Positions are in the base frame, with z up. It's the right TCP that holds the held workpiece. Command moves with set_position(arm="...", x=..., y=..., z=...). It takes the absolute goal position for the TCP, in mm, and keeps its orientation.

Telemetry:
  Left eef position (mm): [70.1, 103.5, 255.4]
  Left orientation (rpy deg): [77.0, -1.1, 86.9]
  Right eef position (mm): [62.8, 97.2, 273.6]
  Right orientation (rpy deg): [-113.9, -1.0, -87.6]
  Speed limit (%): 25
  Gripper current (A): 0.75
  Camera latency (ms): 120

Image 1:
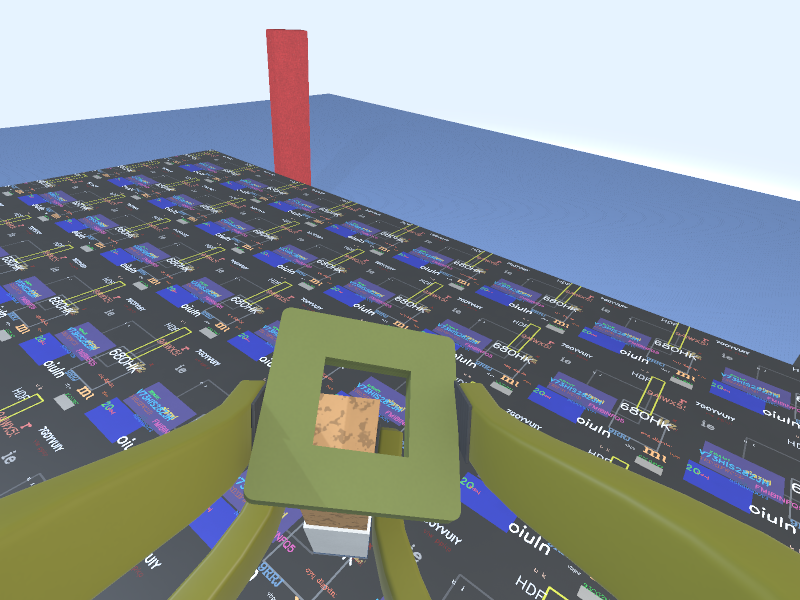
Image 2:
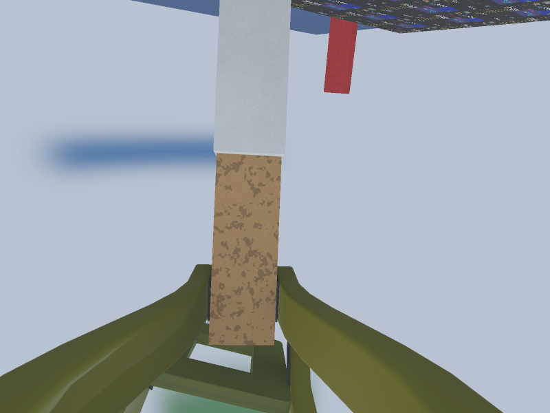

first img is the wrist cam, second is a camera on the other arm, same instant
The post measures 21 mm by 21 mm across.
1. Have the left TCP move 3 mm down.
set_position(arm="left", x=70.1, y=103.5, z=252.4)
